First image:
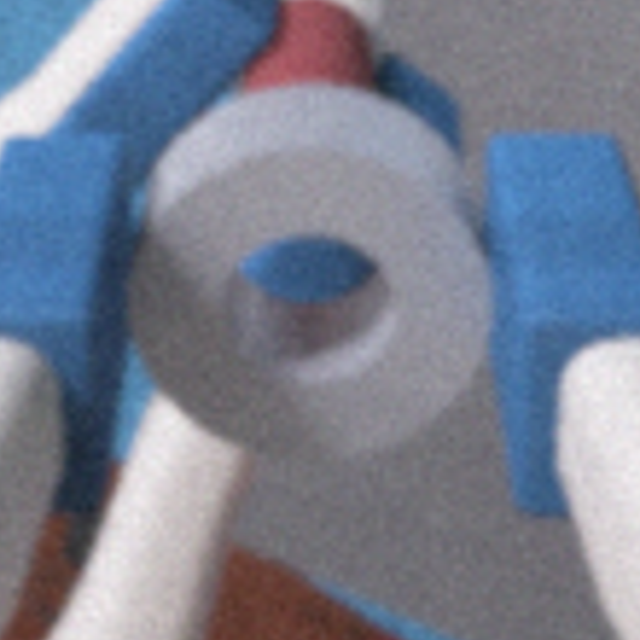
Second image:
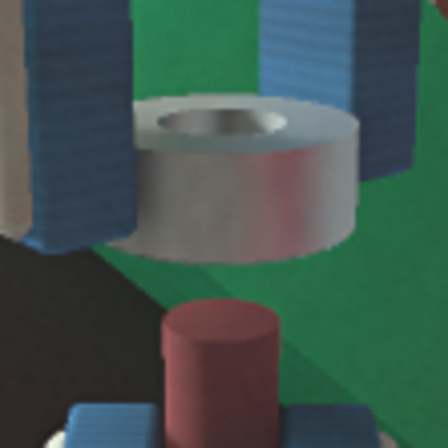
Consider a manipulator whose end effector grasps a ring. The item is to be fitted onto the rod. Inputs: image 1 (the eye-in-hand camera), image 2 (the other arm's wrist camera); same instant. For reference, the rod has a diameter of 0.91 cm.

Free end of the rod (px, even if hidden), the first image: [309, 168]
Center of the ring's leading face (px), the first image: [309, 234]
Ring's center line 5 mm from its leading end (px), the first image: [309, 281]
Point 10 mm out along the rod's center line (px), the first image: [309, 253]
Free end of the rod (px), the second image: [221, 319]
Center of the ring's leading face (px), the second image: [221, 222]
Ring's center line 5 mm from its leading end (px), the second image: [221, 159]
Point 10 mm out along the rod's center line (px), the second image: [221, 196]
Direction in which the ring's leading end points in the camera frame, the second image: [0.00, 0.96, 0.30]
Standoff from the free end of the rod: 7.9 mm
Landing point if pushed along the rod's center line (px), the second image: [221, 319]
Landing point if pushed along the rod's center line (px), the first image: [309, 168]
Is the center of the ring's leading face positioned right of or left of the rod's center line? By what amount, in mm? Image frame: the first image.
0.0 mm
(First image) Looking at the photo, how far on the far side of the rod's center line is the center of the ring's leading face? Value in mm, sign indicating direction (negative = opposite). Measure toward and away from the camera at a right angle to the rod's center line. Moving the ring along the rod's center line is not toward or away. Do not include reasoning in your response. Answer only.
0.0
